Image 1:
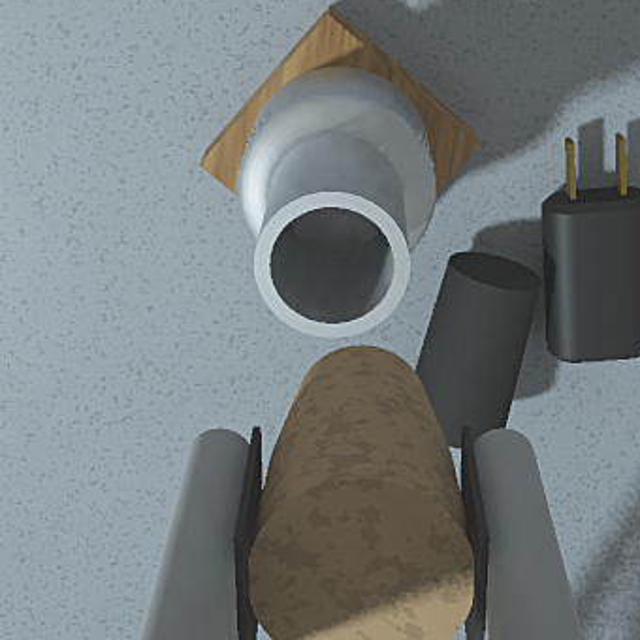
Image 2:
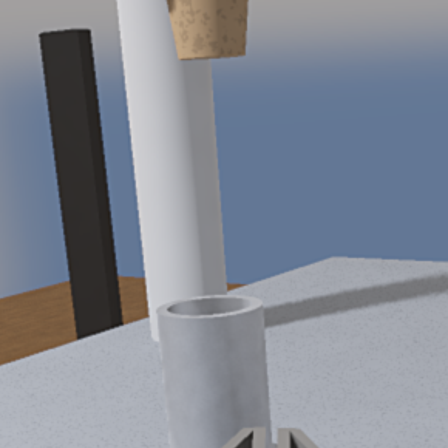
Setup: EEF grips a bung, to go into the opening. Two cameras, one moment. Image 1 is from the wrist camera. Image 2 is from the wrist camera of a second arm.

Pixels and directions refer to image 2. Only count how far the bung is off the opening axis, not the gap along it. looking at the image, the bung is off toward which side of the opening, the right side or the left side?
the right side

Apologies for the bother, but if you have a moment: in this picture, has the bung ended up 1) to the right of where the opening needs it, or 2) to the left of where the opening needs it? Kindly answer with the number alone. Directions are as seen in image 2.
1

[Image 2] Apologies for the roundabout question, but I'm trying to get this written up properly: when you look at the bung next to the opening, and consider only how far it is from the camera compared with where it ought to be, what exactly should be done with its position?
Move it closer to the camera
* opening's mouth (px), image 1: [332, 266]
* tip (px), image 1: [361, 403]
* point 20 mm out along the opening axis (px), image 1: [329, 308]
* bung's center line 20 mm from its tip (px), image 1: [361, 480]
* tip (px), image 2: [212, 57]
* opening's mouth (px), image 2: [209, 306]
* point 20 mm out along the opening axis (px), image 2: [203, 231]
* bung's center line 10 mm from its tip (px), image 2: [208, 15]
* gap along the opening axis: 63.5 mm
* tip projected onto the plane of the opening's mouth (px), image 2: [230, 301]
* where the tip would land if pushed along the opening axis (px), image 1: [361, 244]
